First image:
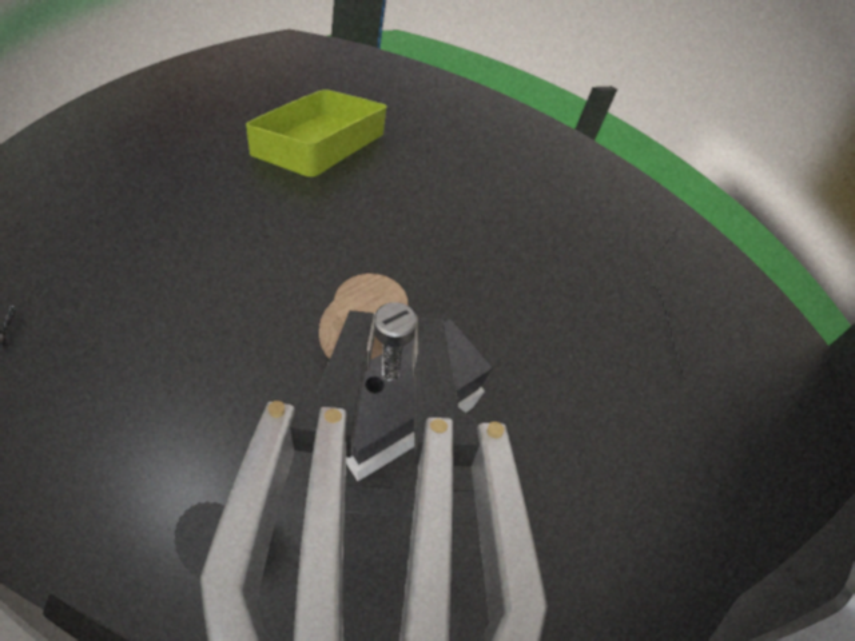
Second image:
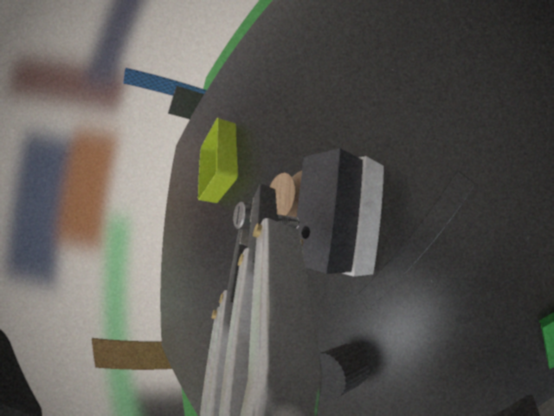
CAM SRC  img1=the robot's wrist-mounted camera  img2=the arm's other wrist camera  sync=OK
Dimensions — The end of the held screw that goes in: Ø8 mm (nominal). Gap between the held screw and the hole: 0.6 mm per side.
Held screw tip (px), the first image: [390, 373]
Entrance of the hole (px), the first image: [374, 384]
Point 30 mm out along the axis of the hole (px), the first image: [377, 352]
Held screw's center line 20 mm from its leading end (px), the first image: [392, 348]
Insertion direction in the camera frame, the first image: [-0.16, 0.58, 0.80]
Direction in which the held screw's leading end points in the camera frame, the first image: [-0.13, 0.61, 0.78]
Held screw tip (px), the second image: [296, 223]
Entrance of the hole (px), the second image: [305, 232]
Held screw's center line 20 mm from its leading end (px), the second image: [269, 219]
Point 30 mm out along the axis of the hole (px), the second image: [269, 228]
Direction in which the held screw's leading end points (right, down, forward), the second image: [0.84, 0.14, 0.52]
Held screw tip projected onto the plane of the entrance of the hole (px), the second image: [310, 225]
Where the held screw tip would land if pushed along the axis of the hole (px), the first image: [388, 385]
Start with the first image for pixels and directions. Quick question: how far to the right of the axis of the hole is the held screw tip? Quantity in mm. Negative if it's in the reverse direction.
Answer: 6.4
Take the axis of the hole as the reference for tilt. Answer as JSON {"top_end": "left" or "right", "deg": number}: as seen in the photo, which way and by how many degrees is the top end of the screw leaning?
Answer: {"top_end": "left", "deg": 1.8}
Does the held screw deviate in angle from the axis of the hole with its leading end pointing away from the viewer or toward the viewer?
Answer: Toward
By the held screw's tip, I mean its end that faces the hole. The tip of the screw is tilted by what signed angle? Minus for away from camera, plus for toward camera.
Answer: +1.7°
